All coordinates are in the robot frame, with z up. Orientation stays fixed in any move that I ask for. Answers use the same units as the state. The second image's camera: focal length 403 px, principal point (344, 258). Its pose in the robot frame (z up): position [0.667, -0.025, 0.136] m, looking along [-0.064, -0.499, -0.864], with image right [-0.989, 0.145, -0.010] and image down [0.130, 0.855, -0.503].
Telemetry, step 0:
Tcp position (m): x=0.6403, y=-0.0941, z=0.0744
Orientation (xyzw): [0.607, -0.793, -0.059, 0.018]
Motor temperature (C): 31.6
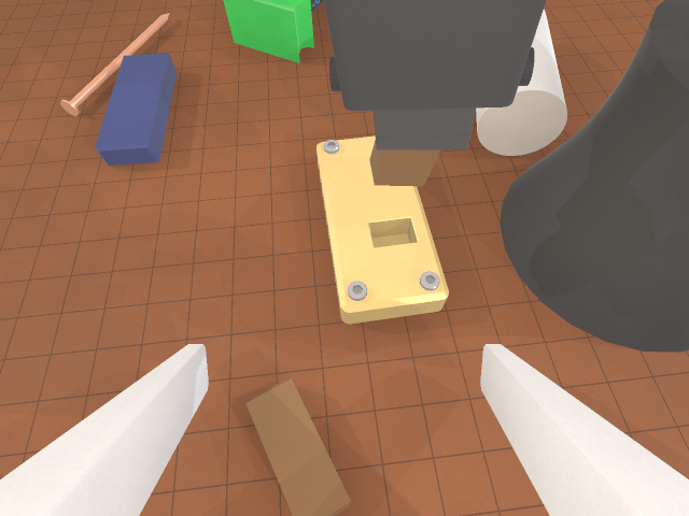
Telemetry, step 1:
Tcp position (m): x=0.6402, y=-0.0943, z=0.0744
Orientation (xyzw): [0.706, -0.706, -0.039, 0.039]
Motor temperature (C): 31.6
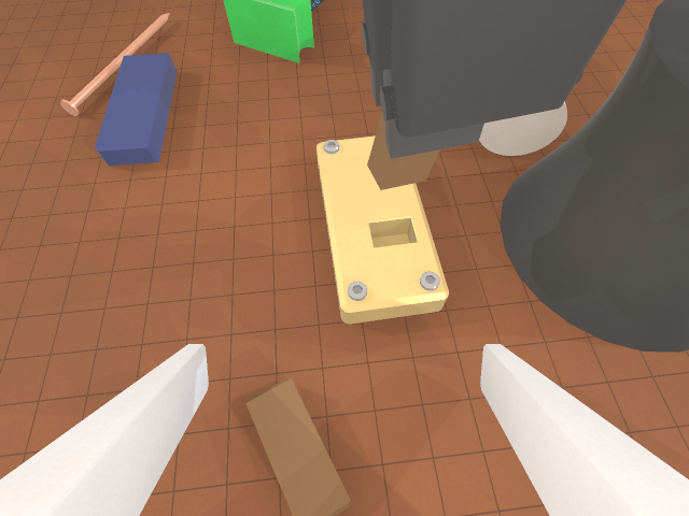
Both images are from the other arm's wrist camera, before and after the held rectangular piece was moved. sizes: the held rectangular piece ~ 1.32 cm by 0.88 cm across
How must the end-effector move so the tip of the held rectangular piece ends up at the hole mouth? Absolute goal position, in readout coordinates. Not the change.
x=0.6383, y=-0.0944, z=0.0471
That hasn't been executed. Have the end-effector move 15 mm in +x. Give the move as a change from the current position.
x=0.0150, y=0.0000, z=0.0000
